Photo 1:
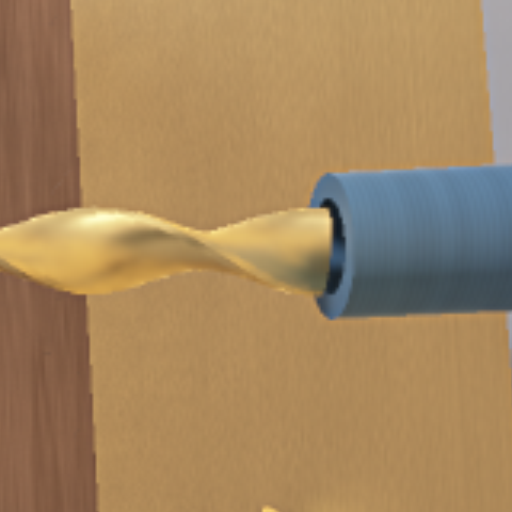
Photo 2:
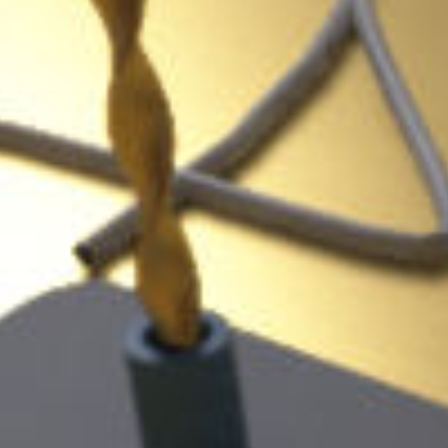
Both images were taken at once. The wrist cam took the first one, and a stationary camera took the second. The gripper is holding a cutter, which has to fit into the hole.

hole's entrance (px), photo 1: [329, 246]
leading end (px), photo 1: [323, 251]
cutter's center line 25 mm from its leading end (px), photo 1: [57, 251]
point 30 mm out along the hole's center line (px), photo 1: [8, 261]
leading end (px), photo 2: [176, 334]
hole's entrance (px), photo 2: [176, 333]
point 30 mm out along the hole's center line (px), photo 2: [140, 117]
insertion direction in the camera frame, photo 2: [0.06, 0.78, 0.62]
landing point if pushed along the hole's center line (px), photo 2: [176, 336]
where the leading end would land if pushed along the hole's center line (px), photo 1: [327, 251]
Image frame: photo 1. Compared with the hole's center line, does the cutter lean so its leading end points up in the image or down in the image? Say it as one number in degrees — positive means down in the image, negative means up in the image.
2.9
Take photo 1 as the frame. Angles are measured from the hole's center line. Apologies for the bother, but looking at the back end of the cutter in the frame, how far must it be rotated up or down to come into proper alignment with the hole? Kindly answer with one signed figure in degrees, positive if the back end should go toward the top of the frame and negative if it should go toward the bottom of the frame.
-2.9°
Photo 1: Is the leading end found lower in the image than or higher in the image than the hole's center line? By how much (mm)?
lower, 0.5 mm
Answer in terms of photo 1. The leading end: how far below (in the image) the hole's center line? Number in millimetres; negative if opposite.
0.5
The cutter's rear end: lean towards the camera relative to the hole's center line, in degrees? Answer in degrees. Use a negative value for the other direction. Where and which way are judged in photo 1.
1.4
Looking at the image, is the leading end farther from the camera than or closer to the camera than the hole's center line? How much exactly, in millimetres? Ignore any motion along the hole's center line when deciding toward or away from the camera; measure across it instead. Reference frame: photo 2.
closer, 0.6 mm
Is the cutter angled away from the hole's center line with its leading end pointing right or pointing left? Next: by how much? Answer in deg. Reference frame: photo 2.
right, 0.4 degrees
